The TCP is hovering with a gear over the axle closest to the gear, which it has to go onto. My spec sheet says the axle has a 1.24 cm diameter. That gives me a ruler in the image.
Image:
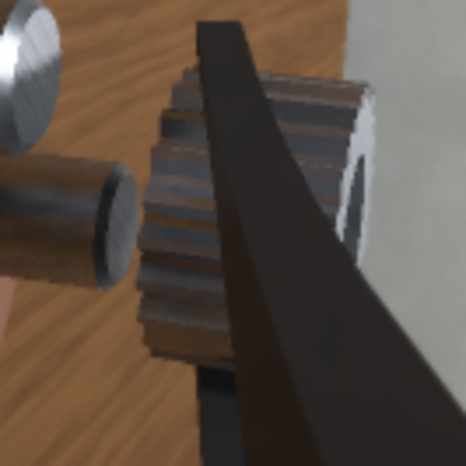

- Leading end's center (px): (177, 210)
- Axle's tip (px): (123, 227)
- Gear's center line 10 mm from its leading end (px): (280, 225)
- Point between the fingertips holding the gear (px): (214, 163)
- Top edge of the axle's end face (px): (130, 173)
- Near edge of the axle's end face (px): (108, 226)
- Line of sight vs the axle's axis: 74°
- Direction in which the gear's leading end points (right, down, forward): [-0.96, -0.11, 0.27]
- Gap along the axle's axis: 4.8 mm
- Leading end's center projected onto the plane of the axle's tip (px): (129, 204)
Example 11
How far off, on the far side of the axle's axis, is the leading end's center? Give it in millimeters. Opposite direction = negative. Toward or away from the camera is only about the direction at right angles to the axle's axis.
1.2
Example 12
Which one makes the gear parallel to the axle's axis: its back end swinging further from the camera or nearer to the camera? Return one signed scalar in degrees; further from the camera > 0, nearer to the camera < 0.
-1
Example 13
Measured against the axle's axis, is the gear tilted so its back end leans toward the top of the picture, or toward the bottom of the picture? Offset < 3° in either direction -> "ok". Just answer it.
ok
